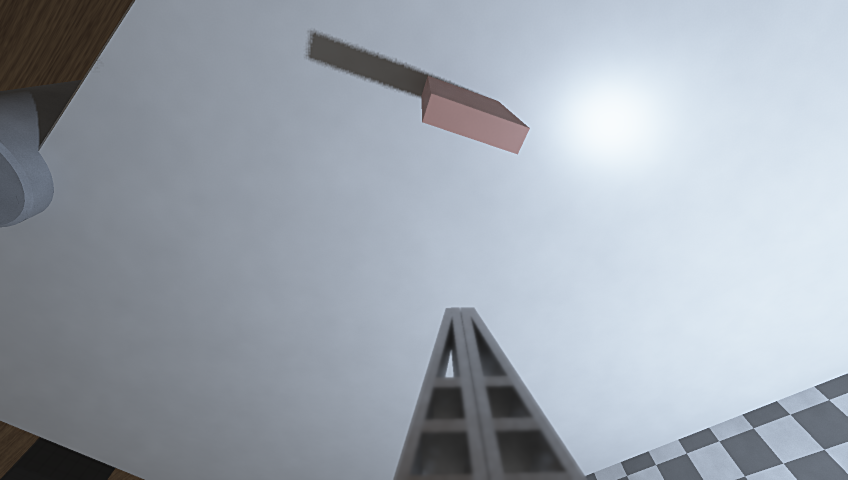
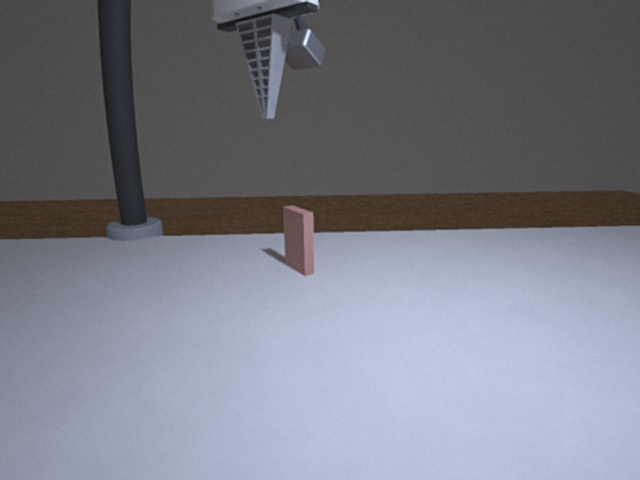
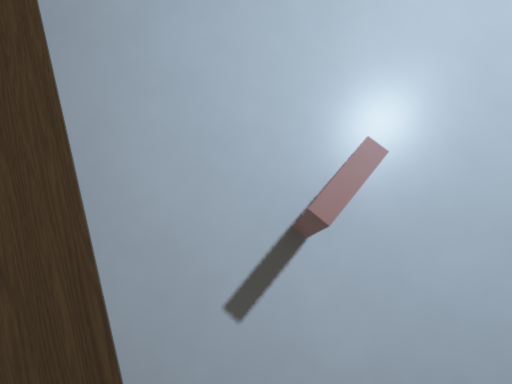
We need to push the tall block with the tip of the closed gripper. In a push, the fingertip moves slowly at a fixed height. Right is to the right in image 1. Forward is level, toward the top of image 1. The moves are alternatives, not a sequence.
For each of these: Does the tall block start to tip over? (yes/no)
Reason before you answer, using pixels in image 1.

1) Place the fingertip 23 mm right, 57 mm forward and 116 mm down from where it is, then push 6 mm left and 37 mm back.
Center of mass: (466, 109)
Path: (490, 55) to (472, 135)
The push is 76 mm up, and the edge of the base is 7 mm past the center of mass.
Tipping takes table friction over about 0.1, and most tables have more.
Answer: yes

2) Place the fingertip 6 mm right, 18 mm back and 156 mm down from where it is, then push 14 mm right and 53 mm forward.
Center of mass: (466, 109)
Path: (444, 178) to (469, 93)
The push is 36 mm up, and the edge of the base is 8 mm past the center of mass.
Tipping takes table friction over about 0.2, and most tables have more.
Answer: yes
